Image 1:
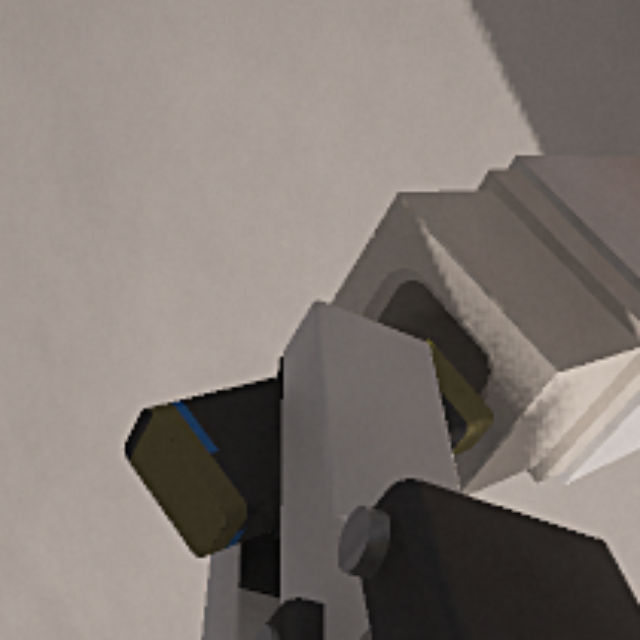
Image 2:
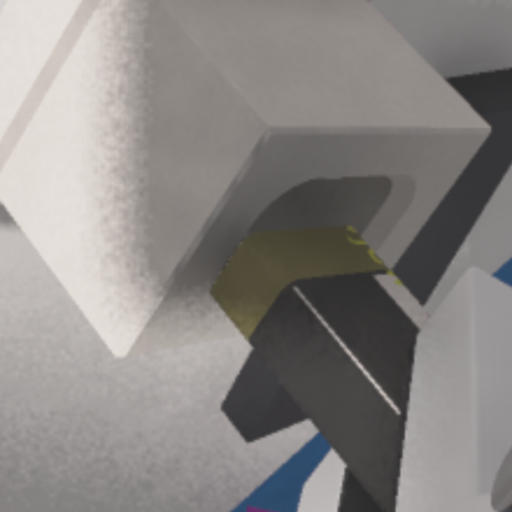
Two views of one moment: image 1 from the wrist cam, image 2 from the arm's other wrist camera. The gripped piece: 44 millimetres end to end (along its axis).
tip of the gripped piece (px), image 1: [446, 395]
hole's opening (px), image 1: [423, 350]
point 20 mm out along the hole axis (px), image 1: [319, 374]
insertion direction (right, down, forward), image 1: [0.64, -0.20, 0.75]
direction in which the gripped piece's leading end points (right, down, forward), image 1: [0.63, -0.22, 0.74]
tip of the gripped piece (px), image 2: [284, 259]
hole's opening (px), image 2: [321, 236]
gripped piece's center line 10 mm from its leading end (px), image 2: [352, 341]
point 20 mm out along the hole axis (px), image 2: [458, 395]
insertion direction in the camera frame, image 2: [-0.65, -0.64, 0.41]
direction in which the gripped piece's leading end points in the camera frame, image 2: [-0.65, -0.63, 0.42]
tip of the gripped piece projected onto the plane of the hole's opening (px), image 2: [268, 240]
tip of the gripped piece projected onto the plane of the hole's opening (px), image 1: [457, 391]
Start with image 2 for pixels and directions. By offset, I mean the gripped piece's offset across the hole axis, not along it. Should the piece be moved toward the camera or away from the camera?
away from the camera
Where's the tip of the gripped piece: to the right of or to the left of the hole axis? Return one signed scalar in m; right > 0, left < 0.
-0.0038
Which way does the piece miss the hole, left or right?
left
